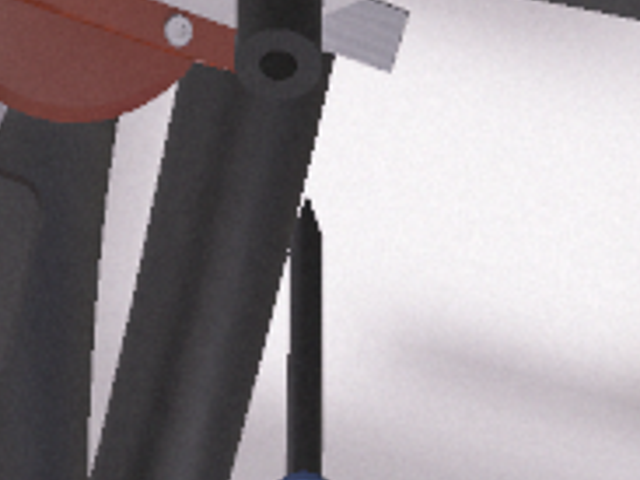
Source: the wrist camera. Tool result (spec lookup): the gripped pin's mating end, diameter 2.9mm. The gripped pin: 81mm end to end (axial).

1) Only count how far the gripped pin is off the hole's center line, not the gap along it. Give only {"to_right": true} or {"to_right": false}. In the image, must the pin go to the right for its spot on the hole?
{"to_right": false}
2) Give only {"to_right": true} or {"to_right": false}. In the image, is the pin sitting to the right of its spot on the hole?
{"to_right": true}
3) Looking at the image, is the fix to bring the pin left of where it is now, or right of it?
The fix is to bring it left.
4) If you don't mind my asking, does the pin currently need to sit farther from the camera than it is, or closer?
closer
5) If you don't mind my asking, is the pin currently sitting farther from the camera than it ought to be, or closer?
farther
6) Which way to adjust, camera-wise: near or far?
Near.
